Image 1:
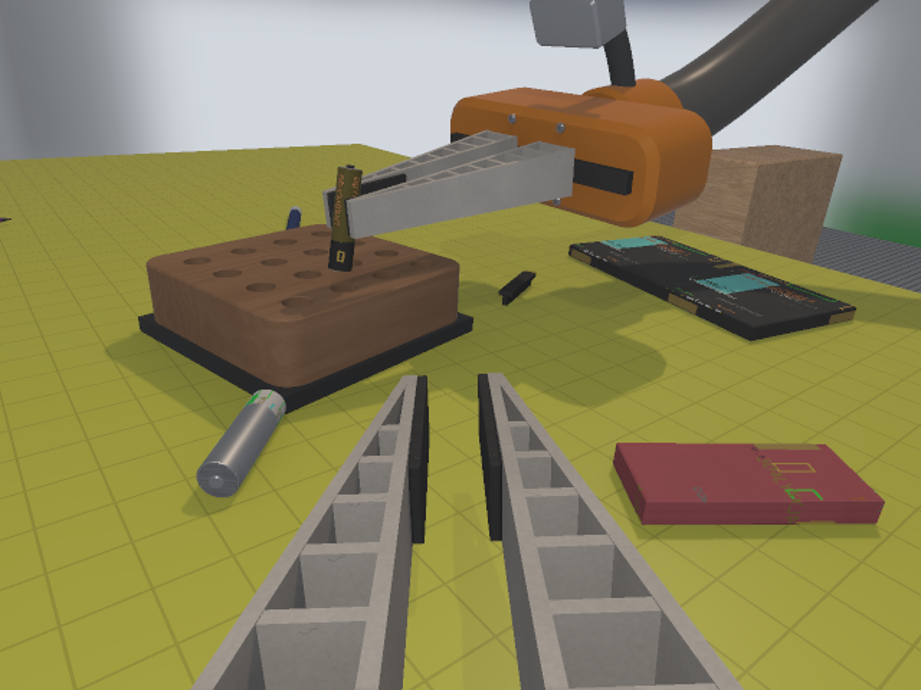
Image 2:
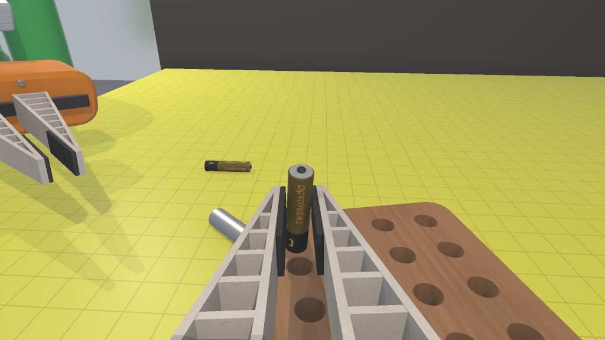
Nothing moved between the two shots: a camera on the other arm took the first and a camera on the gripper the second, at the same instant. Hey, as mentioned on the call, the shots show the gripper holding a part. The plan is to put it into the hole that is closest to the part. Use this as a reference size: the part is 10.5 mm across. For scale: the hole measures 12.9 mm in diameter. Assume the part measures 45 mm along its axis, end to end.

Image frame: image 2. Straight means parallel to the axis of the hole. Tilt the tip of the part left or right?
Right

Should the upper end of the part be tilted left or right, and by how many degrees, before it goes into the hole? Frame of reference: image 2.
Left, 3 degrees

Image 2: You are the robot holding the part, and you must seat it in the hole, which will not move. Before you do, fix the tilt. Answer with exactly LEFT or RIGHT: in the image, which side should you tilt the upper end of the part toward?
LEFT

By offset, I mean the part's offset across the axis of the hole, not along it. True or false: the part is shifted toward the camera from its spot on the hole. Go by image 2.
False

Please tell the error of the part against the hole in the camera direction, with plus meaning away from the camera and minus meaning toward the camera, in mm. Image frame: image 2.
+3.2 mm

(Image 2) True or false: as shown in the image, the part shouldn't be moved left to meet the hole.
True

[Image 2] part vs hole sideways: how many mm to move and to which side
1.8 mm, right

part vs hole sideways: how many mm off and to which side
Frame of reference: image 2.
1.8 mm, left

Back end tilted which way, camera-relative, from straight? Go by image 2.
Toward the camera.

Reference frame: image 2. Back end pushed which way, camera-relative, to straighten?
Away from the camera.
